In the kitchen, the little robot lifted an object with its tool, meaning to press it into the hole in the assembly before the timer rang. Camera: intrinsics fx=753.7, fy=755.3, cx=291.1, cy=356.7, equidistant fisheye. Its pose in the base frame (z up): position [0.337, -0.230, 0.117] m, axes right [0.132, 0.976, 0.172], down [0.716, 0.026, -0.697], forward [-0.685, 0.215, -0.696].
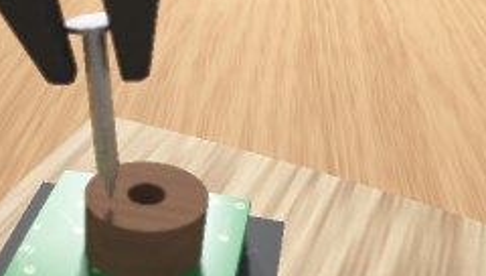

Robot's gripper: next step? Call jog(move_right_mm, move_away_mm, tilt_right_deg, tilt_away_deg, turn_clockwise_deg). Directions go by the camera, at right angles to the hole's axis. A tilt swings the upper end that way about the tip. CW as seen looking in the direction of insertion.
jog(5.3, 3.1, 8, -6, 0)
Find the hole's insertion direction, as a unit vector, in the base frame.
[0.00, 0.00, -1.00]
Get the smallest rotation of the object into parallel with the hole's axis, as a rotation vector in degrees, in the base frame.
[-8, 6, 0]
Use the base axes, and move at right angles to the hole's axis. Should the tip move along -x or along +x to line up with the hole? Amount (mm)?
-x, 3 mm
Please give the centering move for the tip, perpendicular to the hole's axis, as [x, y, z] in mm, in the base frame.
[-3.1, 5.3, 0.0]
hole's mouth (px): x=146, y=193
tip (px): x=111, y=197
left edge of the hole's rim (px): x=127, y=193
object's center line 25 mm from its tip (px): x=94, y=36
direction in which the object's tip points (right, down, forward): [-0.02, 0.76, 0.65]
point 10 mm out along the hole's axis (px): x=150, y=137
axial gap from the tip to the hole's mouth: 1 mm
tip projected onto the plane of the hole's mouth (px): x=111, y=203
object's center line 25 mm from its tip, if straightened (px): x=119, y=42
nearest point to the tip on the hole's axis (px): x=147, y=187
